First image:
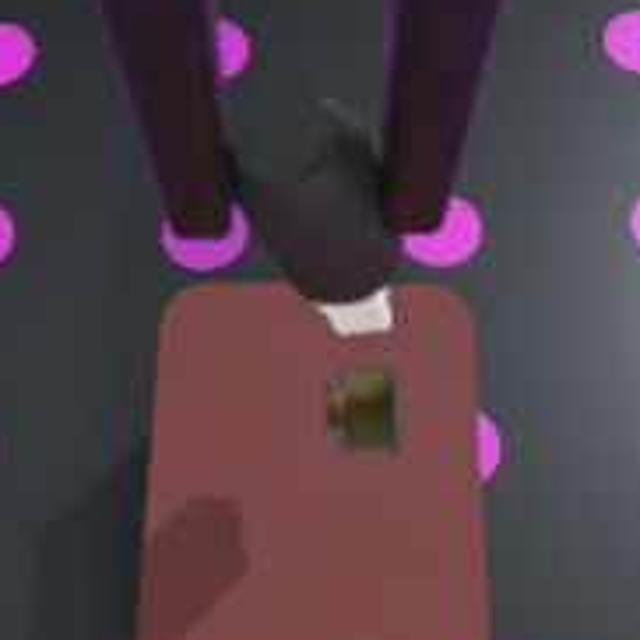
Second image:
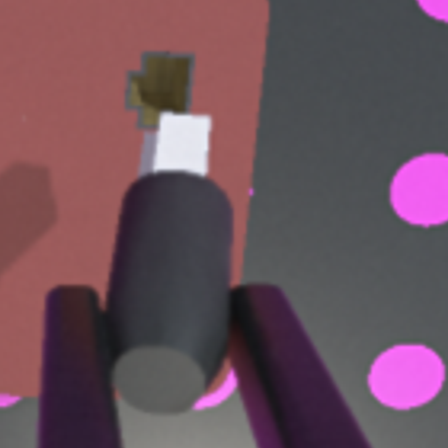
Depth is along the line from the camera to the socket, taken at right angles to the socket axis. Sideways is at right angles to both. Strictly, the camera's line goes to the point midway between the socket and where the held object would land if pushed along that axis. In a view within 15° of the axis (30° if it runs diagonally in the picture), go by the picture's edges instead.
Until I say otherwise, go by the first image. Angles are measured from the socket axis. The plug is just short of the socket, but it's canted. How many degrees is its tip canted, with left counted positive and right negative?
-10°
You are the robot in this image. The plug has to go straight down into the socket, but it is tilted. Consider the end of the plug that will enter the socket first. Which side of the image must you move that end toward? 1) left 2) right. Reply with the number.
1
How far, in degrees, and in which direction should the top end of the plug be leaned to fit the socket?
10° to the right
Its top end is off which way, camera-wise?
Toward the camera.
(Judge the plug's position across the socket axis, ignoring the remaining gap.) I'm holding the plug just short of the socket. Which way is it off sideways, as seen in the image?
Left.
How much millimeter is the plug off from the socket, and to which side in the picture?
1.7 mm to the left
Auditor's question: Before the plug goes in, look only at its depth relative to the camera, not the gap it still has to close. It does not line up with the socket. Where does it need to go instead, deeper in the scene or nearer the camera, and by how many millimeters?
Nearer the camera, 2.8 mm
